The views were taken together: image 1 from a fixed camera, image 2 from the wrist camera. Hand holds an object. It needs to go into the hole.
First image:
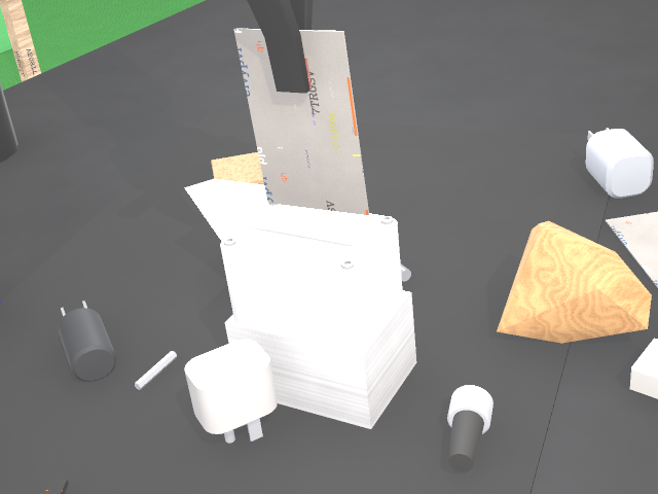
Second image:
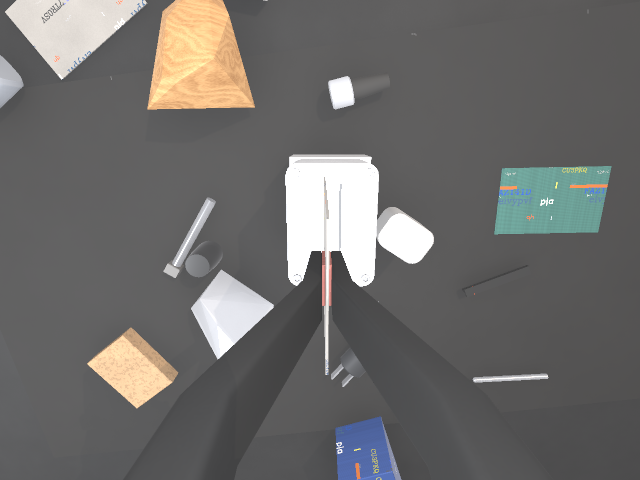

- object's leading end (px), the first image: [317, 208]
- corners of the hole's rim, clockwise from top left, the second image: [339, 185], [341, 185], [340, 274], [337, 274]
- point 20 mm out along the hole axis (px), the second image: [341, 241]
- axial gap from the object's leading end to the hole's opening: 11.0 mm
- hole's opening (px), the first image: [300, 236]

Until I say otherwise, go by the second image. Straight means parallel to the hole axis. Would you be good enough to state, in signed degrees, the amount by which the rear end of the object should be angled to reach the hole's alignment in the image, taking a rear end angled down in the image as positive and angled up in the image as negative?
-2°
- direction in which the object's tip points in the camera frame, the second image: [0.00, -0.31, 0.95]
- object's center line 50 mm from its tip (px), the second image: [325, 260]
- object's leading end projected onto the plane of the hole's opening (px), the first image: [319, 229]
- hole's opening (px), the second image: [339, 231]
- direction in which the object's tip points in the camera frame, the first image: [0.14, 0.86, 0.49]

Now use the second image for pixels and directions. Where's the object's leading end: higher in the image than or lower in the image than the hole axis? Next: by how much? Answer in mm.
higher, 5.7 mm

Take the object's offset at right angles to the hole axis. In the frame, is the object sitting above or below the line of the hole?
Above
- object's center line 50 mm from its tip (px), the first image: [300, 109]
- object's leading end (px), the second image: [324, 226]
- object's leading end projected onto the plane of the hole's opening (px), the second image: [324, 221]

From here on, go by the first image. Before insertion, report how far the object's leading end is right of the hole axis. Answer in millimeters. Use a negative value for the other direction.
9.7

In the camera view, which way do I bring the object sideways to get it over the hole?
To the left
